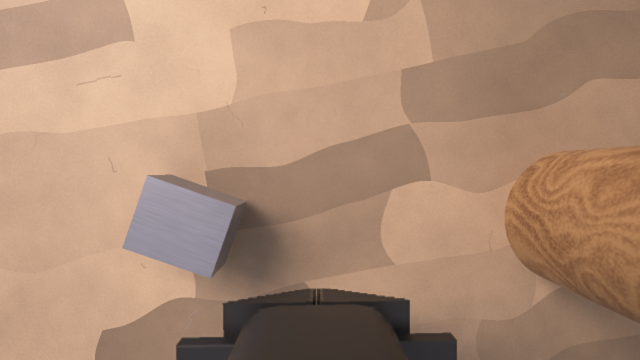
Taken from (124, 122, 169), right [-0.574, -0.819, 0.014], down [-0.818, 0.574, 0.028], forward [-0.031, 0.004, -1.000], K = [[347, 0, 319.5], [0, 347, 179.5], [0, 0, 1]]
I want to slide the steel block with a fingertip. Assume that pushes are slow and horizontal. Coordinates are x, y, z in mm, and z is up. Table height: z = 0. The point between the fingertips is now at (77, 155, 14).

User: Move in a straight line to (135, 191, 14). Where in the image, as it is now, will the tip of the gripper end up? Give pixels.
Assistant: (175, 238)

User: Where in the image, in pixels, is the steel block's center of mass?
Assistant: (189, 222)

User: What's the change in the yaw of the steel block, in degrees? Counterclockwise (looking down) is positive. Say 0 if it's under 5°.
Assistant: -42
